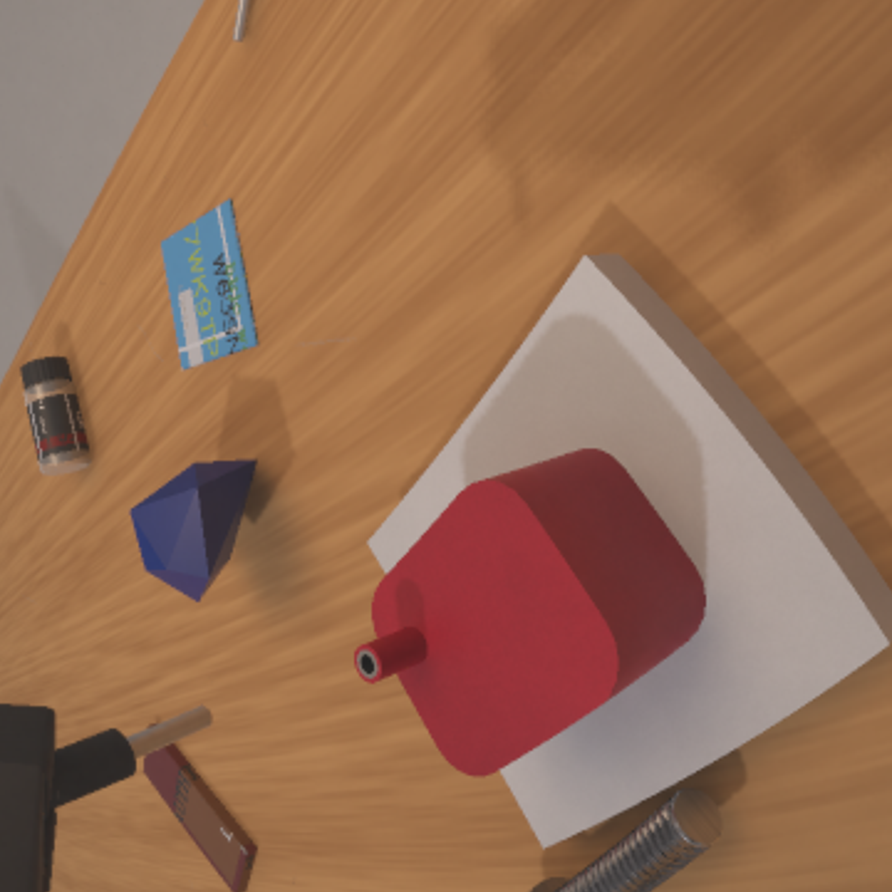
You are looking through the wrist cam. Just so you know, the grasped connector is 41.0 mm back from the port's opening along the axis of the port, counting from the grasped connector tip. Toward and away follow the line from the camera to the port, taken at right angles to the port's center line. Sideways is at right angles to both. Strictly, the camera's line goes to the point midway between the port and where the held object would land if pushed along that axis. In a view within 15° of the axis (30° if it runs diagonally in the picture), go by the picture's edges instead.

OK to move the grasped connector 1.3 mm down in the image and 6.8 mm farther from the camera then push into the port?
Not yet. Tilt the grasped connector's back end 5 deg up in the image and 6 deg farther from the camera, pivoting on its tip. Then make that move, and push it straight in.

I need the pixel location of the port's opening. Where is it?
(367, 664)

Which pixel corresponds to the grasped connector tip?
(207, 714)

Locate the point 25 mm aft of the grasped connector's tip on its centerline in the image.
(83, 767)

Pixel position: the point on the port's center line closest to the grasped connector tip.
(193, 727)

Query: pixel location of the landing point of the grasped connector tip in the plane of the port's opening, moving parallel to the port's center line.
(384, 650)
